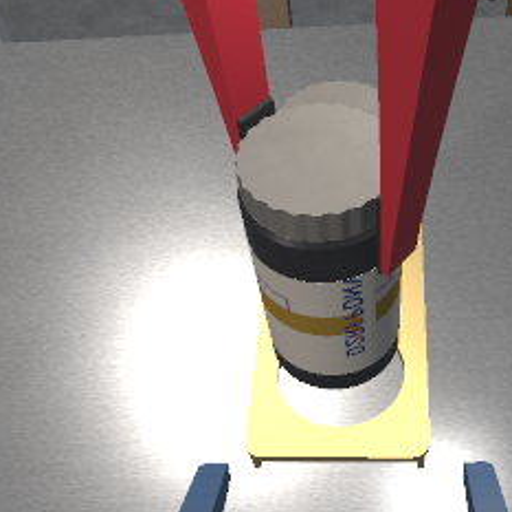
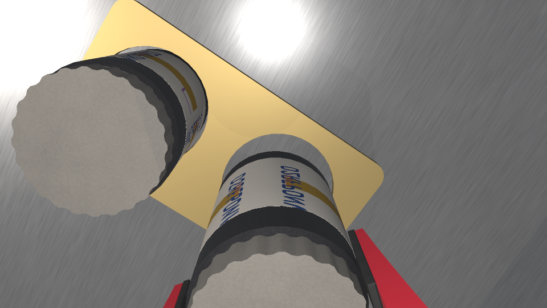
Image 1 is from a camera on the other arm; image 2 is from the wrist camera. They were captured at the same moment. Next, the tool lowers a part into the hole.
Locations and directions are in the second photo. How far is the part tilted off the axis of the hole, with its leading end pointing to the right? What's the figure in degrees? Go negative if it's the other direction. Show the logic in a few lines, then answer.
Leading end at [274, 205]
50 mm back along its center line: [275, 250]
If it were straight, that would be at [275, 250]
The difference has a component of 0.2 px to the right
At about 2.42 px/mm, that's 0.2 / 2.42 = 0.1 mm
Its rear end leans asin(0.1 / 50) = 0° that way
Answer: 0
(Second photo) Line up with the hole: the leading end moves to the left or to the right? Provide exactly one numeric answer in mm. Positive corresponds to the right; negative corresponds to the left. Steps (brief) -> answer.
Leading end at [274, 205], hole at [277, 188]
Gap along the axis ≈ 26.5 mm
Pushed straight in, it lands at [274, 188]
Its miss has a component of 3.2 px to the left
Scale that way ≈ 1.75 px/mm
Offset = 3.2 / 1.75 = 1.8 mm
Answer: 1.8
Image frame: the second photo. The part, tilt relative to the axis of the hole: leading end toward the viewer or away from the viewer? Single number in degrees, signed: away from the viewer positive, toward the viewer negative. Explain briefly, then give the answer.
If it were straight, the part would be seen about 22° from end-on
It's seen about 22° from end-on
Its rear end leans 22 - 22 = 0°
Answer: 0
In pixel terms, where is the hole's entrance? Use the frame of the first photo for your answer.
[341, 370]
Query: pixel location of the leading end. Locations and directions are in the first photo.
[336, 337]
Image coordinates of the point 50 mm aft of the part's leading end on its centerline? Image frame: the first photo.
[329, 266]
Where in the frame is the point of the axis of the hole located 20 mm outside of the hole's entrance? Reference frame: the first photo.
[339, 347]
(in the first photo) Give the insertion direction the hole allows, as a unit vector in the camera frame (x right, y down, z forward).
[0.00, 0.54, 0.84]
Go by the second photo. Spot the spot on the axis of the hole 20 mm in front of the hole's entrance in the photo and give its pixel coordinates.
[278, 200]
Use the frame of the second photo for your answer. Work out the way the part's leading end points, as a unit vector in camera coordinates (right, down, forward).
[-0.02, -0.26, 0.96]
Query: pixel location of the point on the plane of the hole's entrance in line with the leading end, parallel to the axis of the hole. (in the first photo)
[339, 367]
